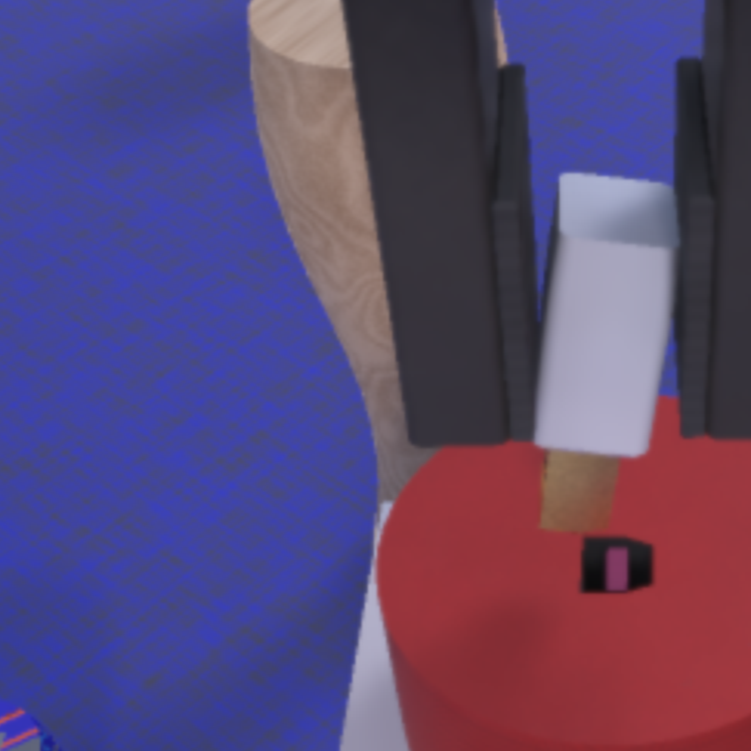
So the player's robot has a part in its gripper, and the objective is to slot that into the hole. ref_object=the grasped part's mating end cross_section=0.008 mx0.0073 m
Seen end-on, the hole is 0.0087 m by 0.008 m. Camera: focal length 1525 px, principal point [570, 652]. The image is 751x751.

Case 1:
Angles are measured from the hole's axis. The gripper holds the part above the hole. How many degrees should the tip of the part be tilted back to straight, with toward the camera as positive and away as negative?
-10°

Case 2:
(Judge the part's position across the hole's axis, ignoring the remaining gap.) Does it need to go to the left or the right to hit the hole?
right

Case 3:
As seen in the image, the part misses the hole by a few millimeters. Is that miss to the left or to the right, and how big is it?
To the left, 5 mm

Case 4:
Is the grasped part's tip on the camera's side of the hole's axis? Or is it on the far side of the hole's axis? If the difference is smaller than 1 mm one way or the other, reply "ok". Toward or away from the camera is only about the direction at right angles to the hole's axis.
ok

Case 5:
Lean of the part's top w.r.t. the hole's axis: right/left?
right

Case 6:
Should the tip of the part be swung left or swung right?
It should be swung right.
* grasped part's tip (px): [573, 511]
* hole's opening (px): [617, 564]
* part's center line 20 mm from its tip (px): [598, 346]
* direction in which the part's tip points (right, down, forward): [-0.12, 0.76, 0.64]
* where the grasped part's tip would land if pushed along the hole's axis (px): [576, 568]
